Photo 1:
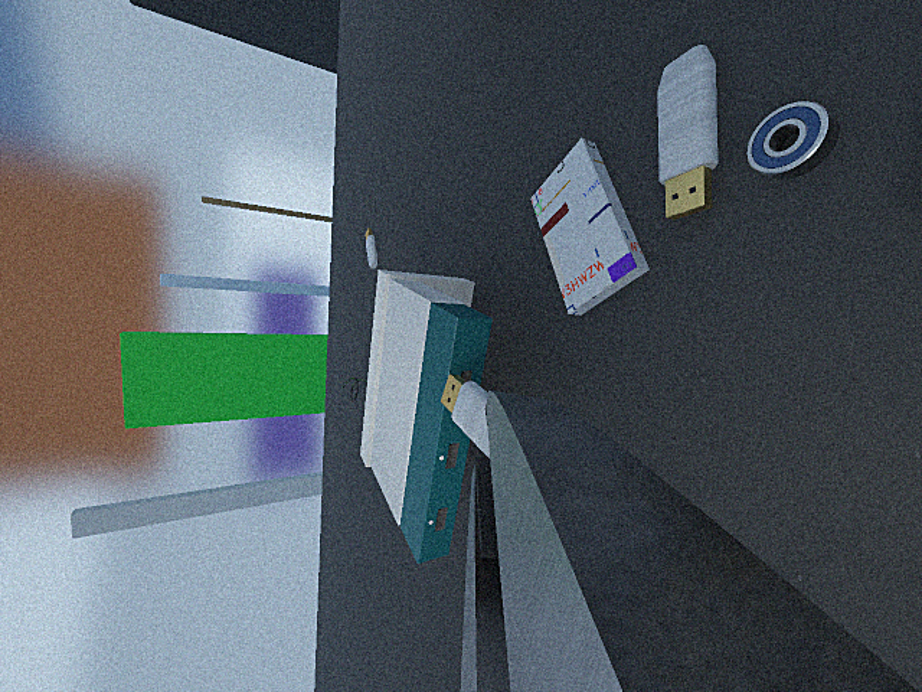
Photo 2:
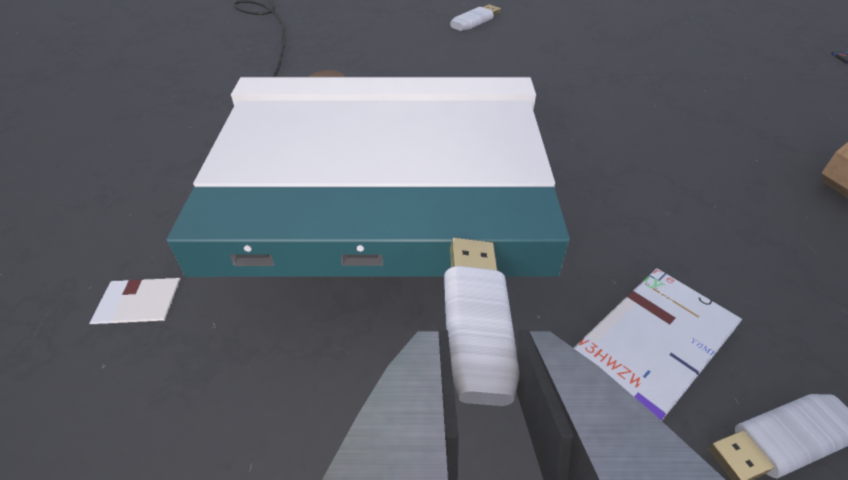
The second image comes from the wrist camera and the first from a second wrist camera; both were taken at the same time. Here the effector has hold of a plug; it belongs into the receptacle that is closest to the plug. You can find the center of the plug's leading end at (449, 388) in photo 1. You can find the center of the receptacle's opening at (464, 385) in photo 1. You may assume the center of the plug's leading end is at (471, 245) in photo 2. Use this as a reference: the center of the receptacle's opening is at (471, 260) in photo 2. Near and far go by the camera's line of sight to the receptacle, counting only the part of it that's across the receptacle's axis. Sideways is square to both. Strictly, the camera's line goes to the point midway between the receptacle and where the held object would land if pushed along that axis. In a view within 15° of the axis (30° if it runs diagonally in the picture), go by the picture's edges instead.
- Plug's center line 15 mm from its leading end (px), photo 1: (467, 405)
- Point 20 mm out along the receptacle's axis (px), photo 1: (490, 407)
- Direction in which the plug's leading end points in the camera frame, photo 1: [-0.47, -0.32, 0.82]
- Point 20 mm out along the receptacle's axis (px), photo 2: (476, 312)
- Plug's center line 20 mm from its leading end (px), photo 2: (476, 299)
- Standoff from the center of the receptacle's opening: 1 mm
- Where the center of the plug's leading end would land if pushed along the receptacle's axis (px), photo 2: (471, 242)
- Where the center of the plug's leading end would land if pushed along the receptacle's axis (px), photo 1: (448, 387)
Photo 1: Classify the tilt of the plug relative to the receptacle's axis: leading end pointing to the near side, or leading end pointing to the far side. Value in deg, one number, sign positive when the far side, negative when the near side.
0
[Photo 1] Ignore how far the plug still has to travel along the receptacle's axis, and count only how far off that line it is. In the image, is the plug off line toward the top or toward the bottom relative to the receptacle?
Toward the bottom
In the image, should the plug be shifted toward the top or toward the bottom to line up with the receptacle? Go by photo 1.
Toward the top
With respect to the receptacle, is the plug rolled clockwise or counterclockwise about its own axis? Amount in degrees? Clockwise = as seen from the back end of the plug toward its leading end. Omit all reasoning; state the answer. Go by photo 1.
Clockwise, 10 degrees
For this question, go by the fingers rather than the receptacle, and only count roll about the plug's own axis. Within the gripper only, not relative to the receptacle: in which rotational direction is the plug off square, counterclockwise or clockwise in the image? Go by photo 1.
Clockwise
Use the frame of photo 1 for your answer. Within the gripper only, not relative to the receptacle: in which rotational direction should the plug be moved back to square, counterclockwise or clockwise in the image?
Counterclockwise
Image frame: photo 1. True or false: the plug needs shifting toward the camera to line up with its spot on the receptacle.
False
